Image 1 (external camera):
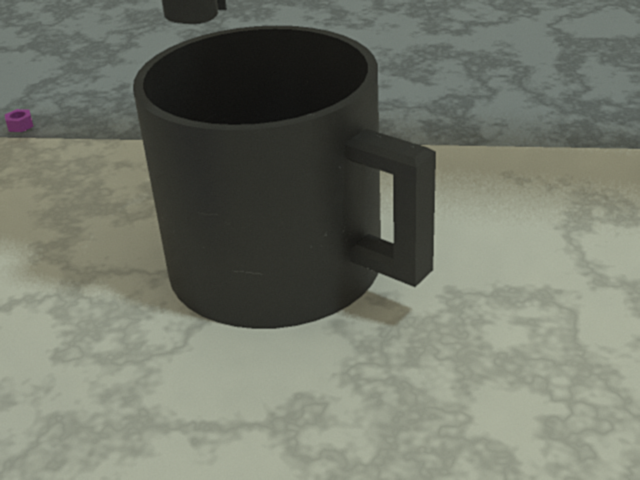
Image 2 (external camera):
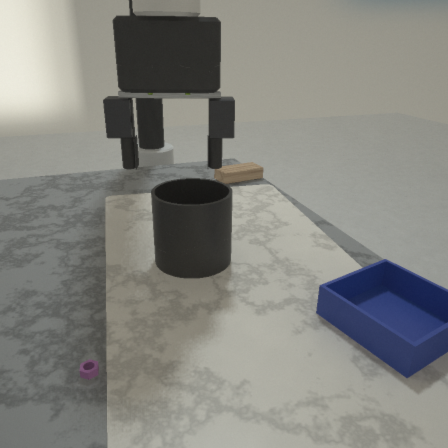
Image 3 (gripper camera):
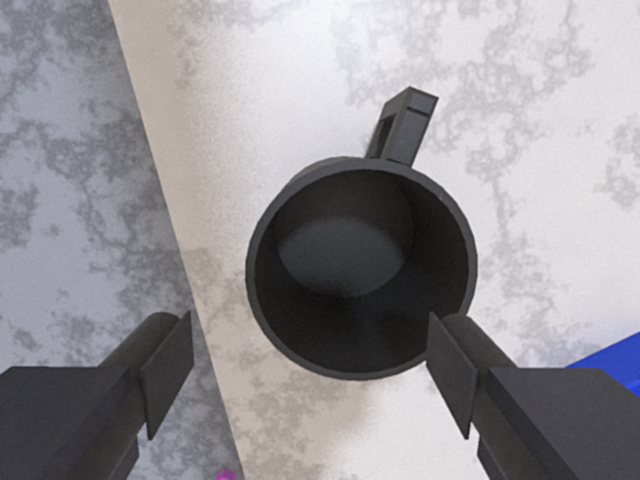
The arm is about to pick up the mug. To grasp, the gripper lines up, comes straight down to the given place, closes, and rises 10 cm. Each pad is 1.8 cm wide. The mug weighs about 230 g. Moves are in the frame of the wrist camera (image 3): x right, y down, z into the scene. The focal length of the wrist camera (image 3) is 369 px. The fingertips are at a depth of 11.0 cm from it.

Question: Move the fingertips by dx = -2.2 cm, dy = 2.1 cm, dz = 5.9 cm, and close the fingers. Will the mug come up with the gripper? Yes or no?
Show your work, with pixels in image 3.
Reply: Open fingertips: (188, 350) and (341, 350)
Their height above the table: 5.8 cm
Way in: a finger hits the mug at (360, 381).
Answer: No

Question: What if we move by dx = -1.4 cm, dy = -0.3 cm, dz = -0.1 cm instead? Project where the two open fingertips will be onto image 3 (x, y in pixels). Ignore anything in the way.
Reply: (142, 327) and (380, 329)

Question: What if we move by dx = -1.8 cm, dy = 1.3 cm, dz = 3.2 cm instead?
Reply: (173, 349) and (355, 350)

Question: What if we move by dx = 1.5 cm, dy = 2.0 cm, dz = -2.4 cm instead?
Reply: (222, 450) and (520, 449)

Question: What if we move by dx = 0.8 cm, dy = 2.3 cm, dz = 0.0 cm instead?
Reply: (219, 414) and (453, 414)
